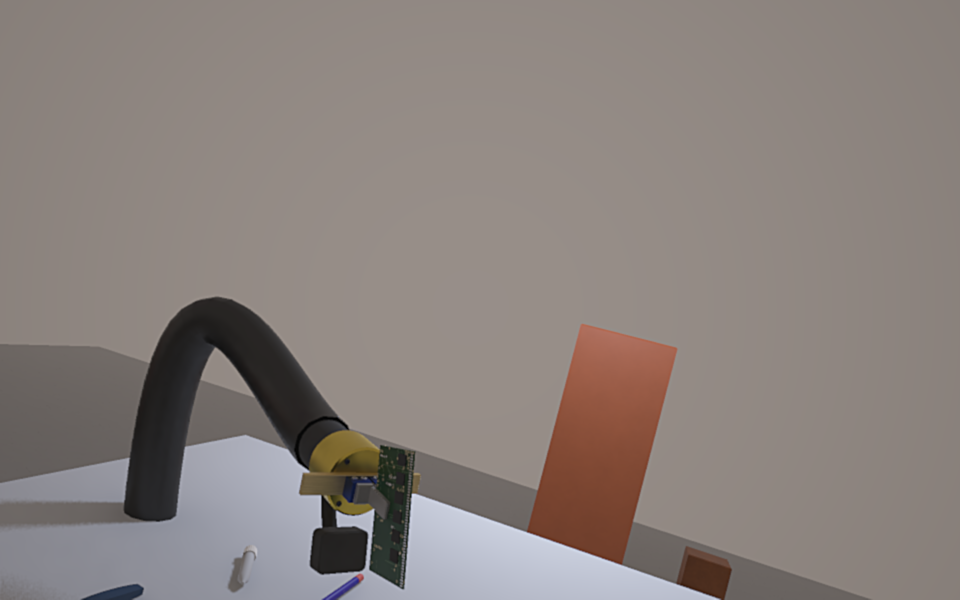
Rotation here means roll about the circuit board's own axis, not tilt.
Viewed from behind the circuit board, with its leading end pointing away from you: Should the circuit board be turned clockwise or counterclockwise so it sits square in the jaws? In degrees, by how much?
0 degrees
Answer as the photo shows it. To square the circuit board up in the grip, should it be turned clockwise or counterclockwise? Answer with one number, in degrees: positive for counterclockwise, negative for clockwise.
0
